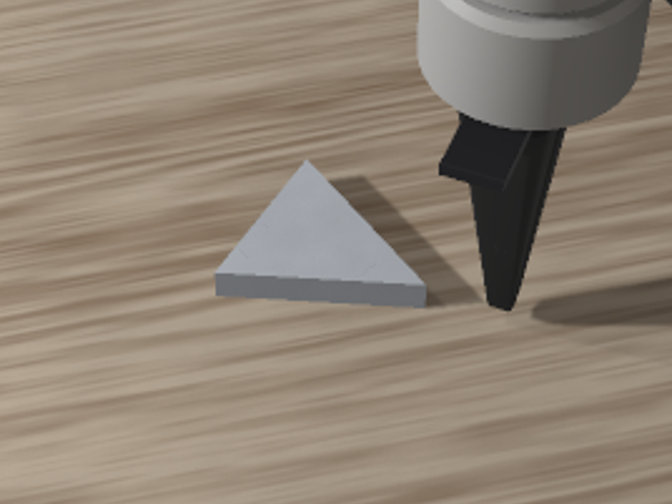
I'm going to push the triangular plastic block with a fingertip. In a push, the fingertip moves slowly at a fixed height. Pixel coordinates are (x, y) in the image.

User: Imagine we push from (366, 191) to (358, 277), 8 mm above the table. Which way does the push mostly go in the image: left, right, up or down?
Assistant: down

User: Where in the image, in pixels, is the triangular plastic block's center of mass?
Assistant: (315, 249)

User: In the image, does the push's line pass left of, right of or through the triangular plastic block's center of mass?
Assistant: Right of it

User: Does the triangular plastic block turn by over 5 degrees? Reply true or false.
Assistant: true
